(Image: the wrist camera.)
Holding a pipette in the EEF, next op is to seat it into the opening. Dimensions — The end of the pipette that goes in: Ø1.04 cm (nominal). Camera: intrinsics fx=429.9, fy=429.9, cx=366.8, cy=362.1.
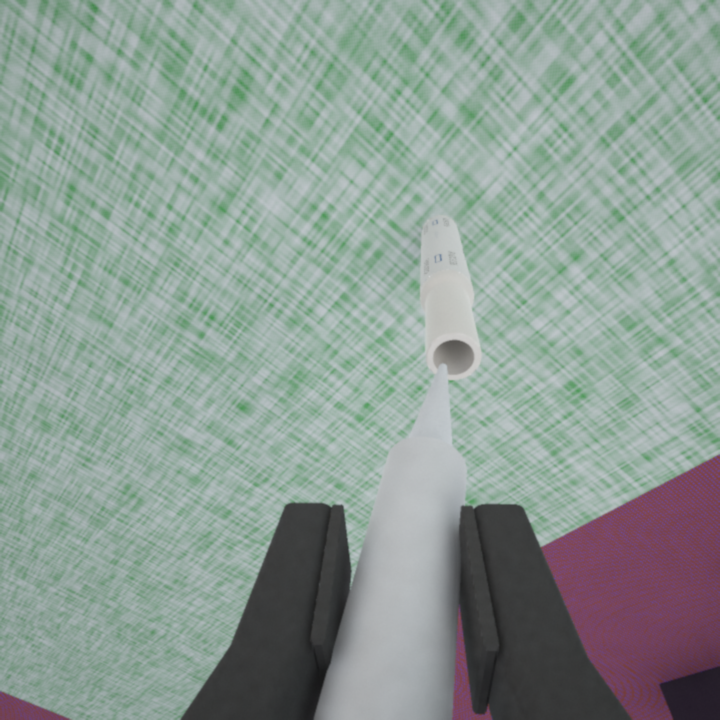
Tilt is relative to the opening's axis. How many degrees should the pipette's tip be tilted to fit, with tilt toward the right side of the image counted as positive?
-7.0°

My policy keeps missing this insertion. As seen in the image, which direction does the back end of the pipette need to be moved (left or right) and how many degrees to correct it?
Right, 7.0 degrees

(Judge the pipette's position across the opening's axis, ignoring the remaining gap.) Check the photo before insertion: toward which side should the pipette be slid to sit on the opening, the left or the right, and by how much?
The right, 3 mm

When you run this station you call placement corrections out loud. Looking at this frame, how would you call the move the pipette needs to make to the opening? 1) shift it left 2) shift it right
2
